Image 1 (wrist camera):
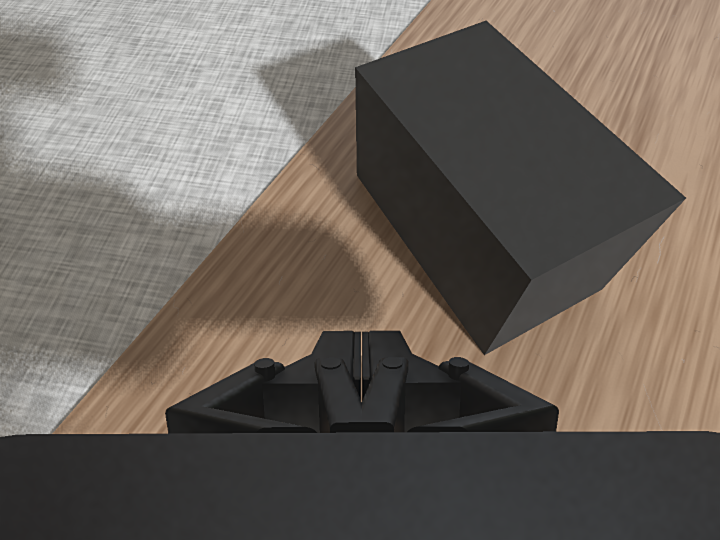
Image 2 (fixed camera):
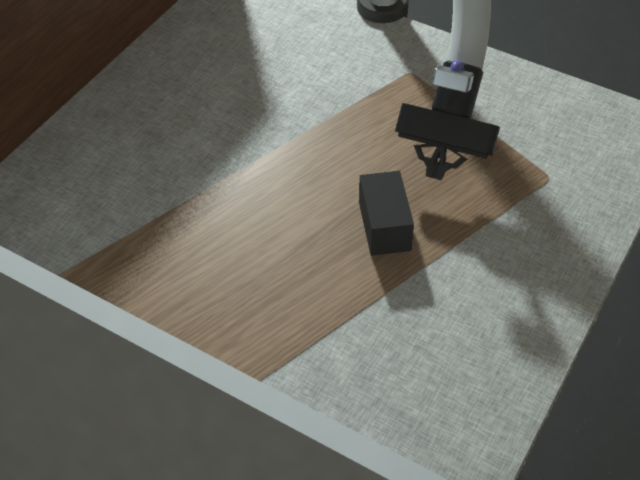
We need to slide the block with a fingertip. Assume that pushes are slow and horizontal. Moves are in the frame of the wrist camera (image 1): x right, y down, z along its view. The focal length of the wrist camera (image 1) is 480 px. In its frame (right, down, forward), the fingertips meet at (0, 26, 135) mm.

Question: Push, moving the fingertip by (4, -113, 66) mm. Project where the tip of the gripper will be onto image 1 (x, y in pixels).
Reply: (370, 62)

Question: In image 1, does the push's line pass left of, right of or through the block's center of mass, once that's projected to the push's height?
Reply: Left of it

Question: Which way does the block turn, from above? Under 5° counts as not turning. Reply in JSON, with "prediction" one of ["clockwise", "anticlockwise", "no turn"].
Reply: {"prediction": "clockwise"}

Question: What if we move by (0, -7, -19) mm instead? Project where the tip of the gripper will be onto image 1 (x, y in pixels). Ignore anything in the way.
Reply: (361, 351)

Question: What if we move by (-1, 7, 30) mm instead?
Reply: (359, 365)
